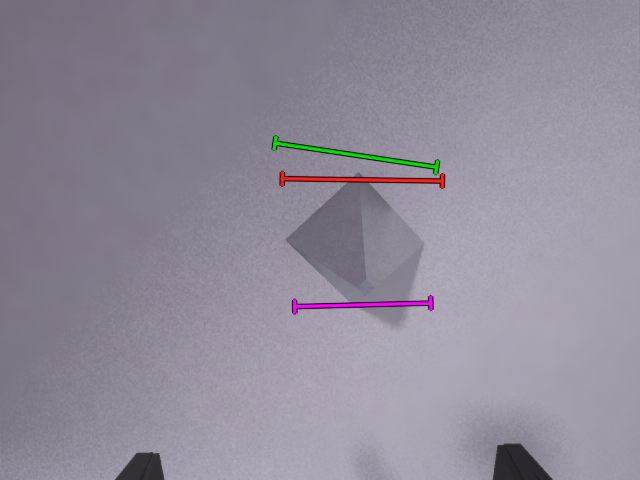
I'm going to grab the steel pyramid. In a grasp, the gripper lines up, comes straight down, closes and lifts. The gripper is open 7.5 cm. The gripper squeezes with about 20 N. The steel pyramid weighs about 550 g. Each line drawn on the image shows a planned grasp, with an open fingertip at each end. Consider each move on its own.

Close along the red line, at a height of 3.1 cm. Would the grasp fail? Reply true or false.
true

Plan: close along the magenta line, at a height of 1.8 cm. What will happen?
It slips out as the fingers close.
